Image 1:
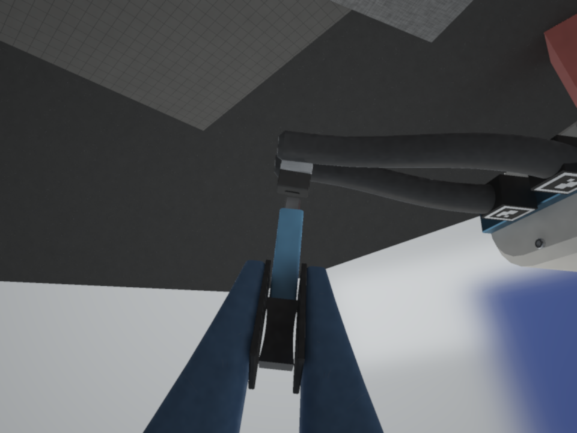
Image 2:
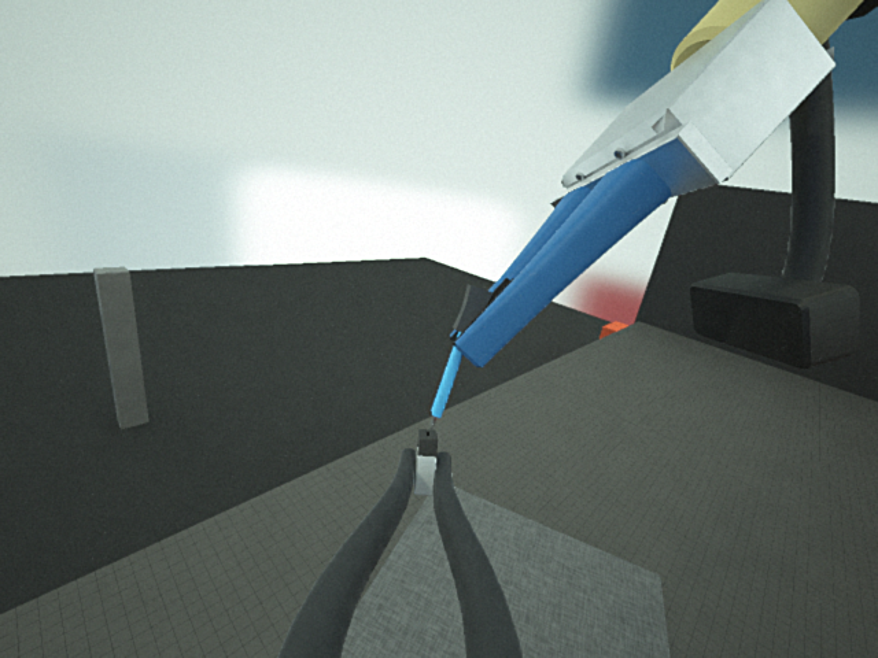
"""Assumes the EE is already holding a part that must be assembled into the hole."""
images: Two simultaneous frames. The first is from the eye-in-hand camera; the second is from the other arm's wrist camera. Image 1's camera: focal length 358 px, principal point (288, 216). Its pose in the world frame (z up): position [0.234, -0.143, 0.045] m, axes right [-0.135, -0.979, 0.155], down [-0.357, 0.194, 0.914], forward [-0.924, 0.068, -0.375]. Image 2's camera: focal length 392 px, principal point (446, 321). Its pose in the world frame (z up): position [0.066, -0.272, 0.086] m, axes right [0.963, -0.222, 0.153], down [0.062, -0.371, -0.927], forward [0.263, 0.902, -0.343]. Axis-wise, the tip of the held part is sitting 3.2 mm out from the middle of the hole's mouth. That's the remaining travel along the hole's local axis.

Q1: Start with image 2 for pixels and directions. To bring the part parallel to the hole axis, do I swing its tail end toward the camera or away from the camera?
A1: Away
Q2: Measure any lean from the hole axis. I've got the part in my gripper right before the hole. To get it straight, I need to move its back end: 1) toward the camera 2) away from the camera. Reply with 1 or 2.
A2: 2
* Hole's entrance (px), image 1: (292, 192)
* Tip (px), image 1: (292, 198)
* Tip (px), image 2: (431, 427)
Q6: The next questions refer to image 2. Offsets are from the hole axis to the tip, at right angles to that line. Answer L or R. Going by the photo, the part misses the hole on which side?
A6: R
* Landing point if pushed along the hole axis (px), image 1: (294, 191)
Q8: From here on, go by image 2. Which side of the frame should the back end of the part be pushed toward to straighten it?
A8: Left
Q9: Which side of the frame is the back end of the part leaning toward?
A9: Right
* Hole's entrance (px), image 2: (428, 433)
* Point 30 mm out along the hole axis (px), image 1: (279, 264)
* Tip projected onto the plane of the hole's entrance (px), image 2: (430, 434)
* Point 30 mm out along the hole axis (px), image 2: (435, 364)
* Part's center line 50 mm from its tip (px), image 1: (280, 325)
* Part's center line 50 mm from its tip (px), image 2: (470, 316)
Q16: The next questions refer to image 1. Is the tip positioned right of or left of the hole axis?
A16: Right
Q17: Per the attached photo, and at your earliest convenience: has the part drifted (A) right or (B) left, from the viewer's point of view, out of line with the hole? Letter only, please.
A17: A
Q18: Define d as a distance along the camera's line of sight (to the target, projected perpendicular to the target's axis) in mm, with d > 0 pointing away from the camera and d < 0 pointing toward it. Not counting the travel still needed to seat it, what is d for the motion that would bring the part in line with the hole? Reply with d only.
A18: 1.0
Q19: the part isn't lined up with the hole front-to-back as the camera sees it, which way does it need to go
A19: back, away from the camera
